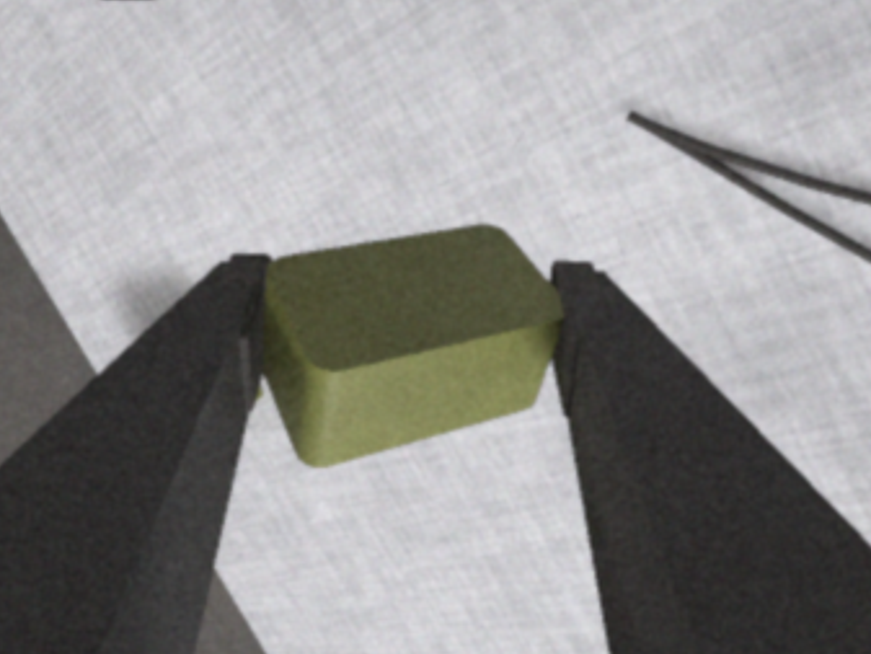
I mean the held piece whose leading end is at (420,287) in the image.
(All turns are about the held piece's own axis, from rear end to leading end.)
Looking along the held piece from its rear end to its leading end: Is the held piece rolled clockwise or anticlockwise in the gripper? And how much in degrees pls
26 deg clockwise

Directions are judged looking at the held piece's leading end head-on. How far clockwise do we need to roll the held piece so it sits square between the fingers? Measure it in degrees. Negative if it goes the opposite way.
26

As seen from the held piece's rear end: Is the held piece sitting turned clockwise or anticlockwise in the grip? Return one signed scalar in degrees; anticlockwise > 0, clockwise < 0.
-26

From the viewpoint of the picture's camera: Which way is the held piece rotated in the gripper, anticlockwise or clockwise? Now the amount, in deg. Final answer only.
26 deg anticlockwise
